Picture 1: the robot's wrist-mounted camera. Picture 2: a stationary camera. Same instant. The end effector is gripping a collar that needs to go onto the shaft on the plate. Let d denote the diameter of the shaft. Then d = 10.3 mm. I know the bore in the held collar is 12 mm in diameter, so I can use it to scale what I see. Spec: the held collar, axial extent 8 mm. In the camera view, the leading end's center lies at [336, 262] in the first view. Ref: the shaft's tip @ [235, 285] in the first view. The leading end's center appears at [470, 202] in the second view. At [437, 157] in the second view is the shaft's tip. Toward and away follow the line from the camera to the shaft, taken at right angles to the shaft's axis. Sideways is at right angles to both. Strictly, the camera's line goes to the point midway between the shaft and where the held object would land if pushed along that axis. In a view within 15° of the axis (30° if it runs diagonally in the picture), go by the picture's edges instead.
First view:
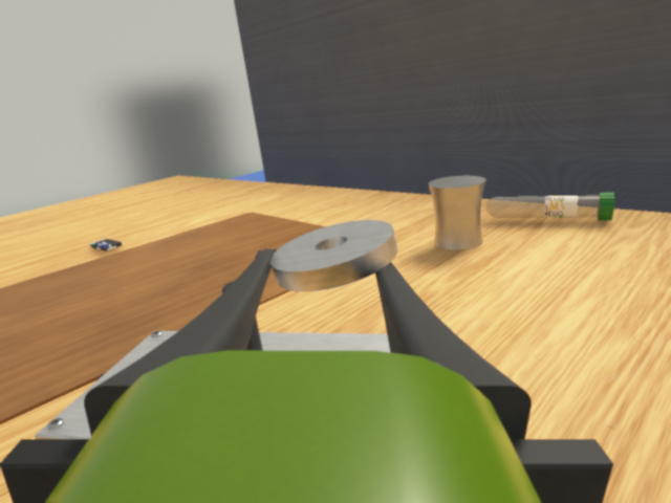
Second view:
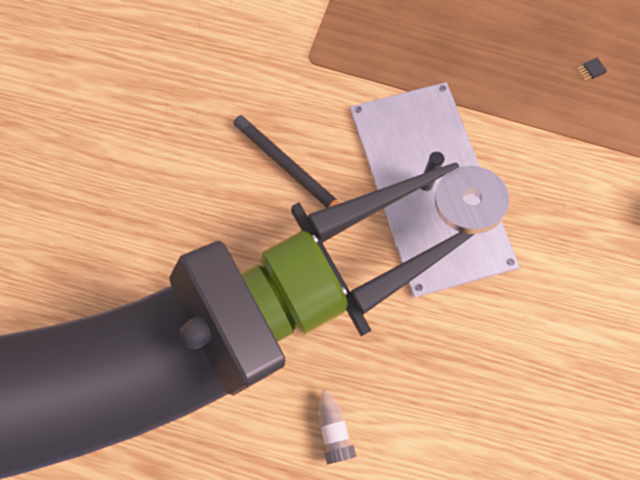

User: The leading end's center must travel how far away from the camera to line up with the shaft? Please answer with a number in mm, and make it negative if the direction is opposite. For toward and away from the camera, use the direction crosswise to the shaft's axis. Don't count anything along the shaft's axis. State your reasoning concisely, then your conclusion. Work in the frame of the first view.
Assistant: The first view: leading end at [336, 262], shaft at [235, 285]
The second view: leading end at [470, 202], shaft at [437, 157]
Let g be the gap along the axis, d the offset away from the first view's camera, and s the offset to the right in the first view
s ≈ 37.4 mm
In the first view it looks 0.2 mm out along the axis: 0.93 g + 0.36 d - 0.04 s = 0.2
In the second view it looks -18.6 mm out along the axis: 0.47 g + 0.78 d - 0.42 s = -18.6
Solving: g = 4.3 mm, d = -6.3 mm
So: 6.3
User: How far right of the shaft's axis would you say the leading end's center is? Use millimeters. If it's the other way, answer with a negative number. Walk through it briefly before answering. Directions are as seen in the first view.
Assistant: Leading end at [336, 262], shaft at [235, 285]
Gap along the axis ≈ 4.3 mm
Pushed straight on, it lands at [338, 273]
Its miss has a component of 103.1 px right
Scale that way ≈ 2.76 px/mm
Offset = 103.1 / 2.76 = 37.4 mm
So: 37.4
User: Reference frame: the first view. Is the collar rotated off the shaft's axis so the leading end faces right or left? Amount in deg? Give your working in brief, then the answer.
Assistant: Leading end at [336, 262]
10 mm back along its center line: [329, 236]
If it were straight, that would be at [333, 236]
The difference has a component of 3.9 px left
At about 2.82 px/mm, that's 3.9 / 2.82 = 1.4 mm
Its back end leans asin(1.4 / 10) = 8° that way, so its leading end points right
So: 8° right
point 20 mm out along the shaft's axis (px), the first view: [224, 233]
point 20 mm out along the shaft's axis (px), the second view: [442, 143]
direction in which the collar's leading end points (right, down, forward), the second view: [0.07, 0.43, 0.90]
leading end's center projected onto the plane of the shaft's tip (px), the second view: [469, 204]
